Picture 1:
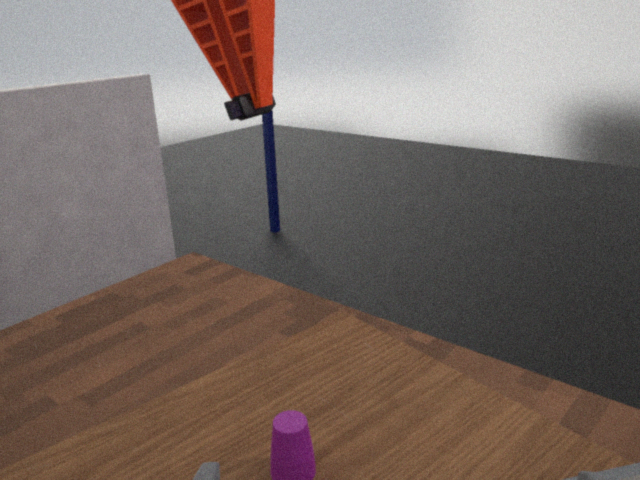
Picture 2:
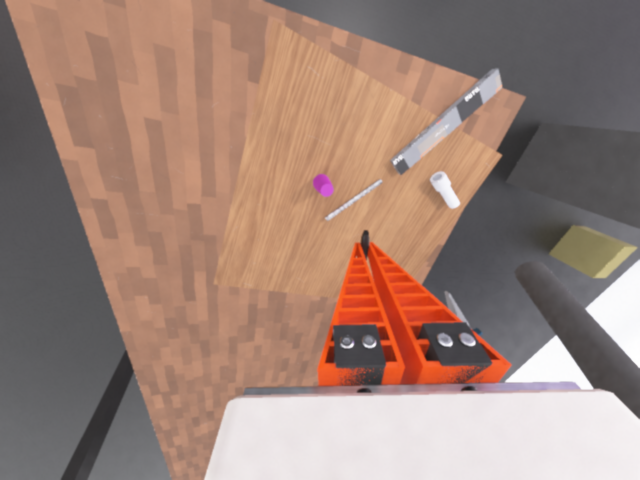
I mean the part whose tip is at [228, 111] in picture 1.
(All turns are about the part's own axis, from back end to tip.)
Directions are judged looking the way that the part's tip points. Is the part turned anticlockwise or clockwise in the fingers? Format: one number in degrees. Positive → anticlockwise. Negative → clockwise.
-5.8

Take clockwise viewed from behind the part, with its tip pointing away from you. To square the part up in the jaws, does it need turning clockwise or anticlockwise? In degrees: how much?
5.8° anticlockwise
